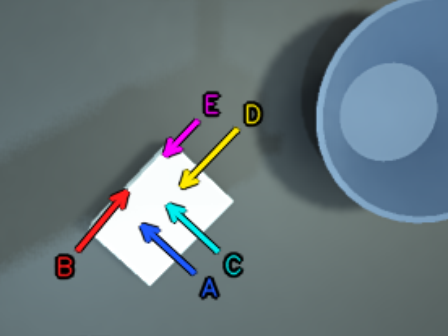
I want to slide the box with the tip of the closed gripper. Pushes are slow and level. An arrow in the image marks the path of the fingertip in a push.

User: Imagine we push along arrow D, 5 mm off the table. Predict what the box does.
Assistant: It slides along with almost no turn.
